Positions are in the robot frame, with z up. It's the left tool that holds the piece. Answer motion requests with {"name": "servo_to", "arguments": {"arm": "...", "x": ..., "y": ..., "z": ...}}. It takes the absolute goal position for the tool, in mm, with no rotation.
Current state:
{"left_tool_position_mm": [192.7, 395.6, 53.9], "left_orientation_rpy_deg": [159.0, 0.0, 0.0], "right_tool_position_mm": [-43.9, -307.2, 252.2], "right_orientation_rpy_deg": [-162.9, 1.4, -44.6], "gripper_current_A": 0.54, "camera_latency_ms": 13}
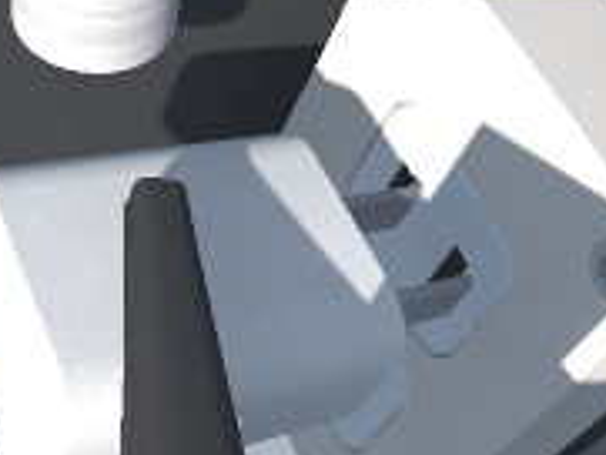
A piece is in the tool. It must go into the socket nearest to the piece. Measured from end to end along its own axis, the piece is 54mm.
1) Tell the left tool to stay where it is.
{"name": "servo_to", "arguments": {"arm": "left", "x": 192.7, "y": 395.6, "z": 53.9}}

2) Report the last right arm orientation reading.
[-162.9, 1.4, -44.6]
